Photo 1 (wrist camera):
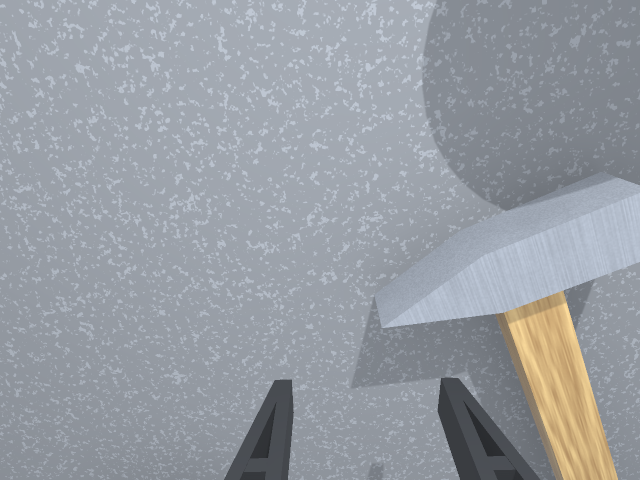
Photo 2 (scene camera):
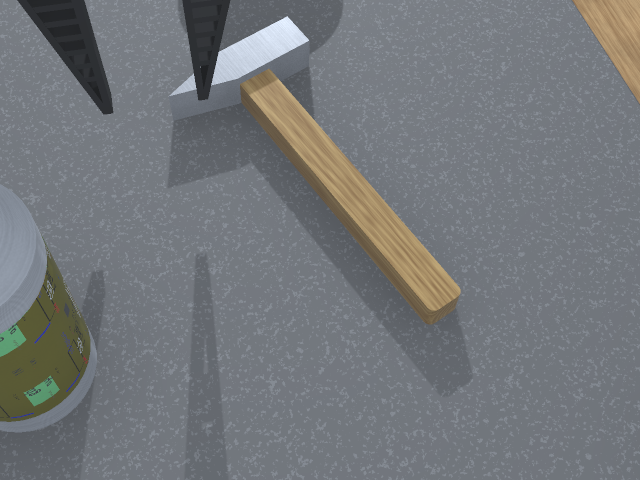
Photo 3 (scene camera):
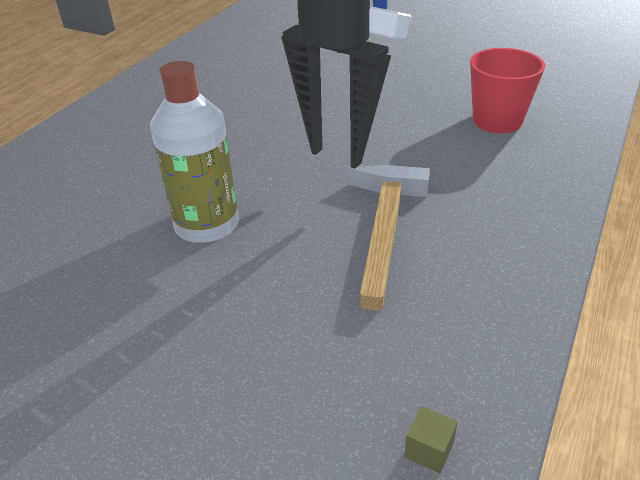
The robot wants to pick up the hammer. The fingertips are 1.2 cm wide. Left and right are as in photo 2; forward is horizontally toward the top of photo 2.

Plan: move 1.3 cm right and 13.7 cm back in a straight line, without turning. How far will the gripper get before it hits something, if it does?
About 8.7 cm
